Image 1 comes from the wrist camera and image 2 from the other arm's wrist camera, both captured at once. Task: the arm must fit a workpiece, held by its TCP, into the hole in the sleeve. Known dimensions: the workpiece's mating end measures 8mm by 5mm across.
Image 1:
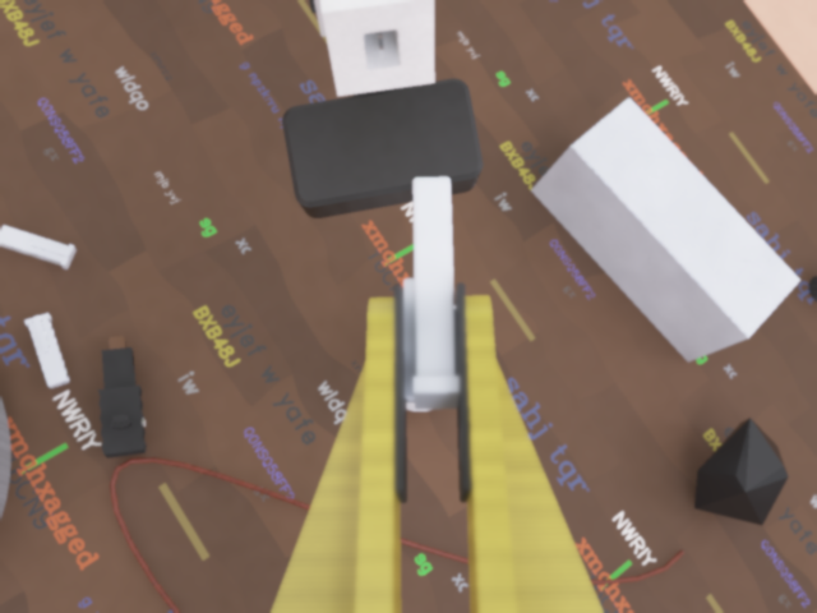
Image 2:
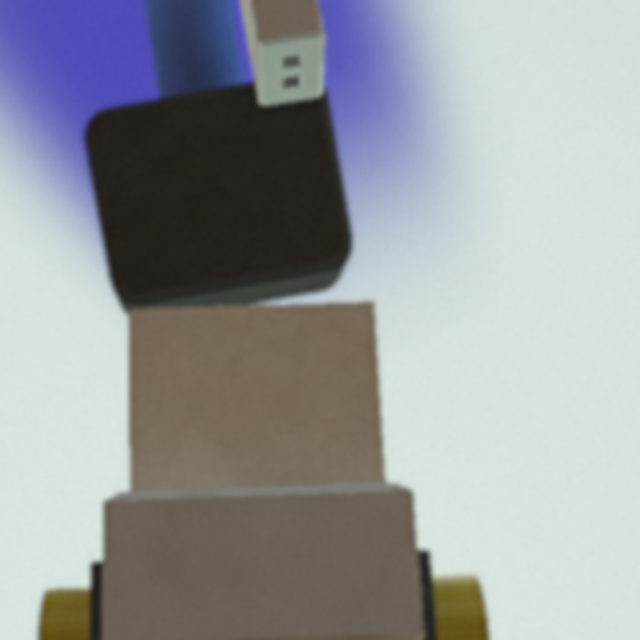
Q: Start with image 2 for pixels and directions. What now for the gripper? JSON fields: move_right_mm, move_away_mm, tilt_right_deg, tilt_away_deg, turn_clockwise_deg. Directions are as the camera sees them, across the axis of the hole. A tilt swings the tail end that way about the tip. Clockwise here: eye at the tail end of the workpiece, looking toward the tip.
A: {"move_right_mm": -3.7, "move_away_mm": -0.6, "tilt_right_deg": 8, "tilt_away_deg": 3, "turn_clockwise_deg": 0}
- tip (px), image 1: [431, 190]
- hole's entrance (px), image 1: [382, 50]
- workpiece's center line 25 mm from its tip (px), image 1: [435, 364]
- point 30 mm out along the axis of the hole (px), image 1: [410, 223]
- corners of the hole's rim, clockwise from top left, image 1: [362, 33], [398, 28], [400, 65], [367, 70]
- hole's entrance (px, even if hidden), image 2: [253, 374]
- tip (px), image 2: [291, 72]
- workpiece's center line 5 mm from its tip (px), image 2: [280, 16]
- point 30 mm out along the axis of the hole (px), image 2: [241, 20]
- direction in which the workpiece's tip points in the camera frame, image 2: [0.16, 0.95, -0.28]
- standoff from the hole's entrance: 26 mm
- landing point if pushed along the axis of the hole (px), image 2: [306, 375]
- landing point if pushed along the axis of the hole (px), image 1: [406, 44]

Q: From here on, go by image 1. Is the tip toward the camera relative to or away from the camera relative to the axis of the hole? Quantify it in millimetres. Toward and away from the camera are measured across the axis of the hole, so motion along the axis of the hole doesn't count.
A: 0 mm
